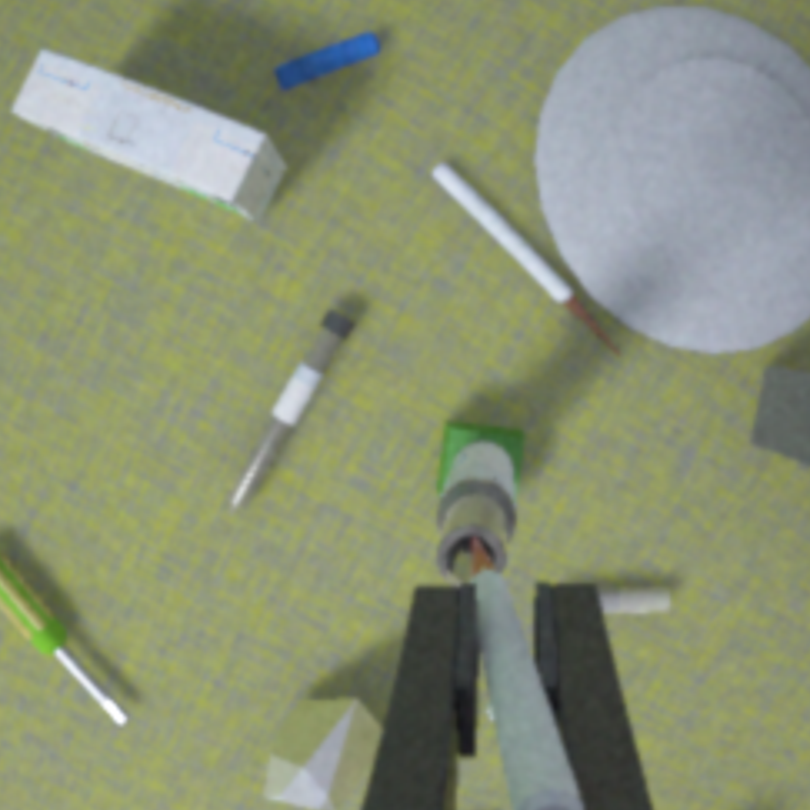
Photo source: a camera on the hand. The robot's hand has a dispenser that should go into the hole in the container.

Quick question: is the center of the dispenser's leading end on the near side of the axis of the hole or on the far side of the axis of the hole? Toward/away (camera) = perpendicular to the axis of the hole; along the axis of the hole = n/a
Near side
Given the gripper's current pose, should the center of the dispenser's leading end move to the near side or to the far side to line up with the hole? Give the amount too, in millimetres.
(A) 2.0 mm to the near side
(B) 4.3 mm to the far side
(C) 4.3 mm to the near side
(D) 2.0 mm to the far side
B
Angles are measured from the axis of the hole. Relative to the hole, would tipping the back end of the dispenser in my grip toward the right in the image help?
No
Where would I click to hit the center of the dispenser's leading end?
(474, 538)
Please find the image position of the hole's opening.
(470, 559)
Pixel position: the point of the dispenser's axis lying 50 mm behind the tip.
(502, 643)
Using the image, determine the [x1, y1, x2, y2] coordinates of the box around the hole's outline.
[445, 535, 496, 583]
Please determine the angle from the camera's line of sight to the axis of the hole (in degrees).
17°
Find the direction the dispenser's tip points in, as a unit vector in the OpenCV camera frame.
[-0.05, -0.22, 0.98]
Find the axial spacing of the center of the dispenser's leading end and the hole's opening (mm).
0.2 mm
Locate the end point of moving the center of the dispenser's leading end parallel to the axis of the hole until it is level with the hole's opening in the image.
(474, 538)
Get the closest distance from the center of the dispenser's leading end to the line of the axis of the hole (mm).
4.3 mm
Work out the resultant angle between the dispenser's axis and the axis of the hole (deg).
6°
